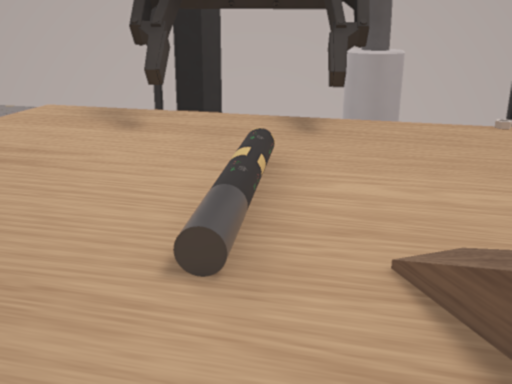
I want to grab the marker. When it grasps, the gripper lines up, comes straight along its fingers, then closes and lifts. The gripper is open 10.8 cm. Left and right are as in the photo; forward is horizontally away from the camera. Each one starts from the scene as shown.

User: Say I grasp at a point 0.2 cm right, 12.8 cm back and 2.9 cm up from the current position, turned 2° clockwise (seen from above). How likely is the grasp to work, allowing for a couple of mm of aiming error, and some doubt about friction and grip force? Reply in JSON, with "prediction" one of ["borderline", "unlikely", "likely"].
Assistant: {"prediction": "unlikely"}

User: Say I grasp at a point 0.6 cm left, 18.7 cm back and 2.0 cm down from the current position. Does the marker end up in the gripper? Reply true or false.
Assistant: true

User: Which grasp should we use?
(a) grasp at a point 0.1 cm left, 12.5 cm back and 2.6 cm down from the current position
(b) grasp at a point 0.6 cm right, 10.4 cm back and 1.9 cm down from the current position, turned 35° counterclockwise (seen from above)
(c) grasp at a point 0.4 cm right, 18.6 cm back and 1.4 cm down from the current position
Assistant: (a)

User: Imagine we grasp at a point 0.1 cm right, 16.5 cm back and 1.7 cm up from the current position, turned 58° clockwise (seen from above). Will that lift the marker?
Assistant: No.
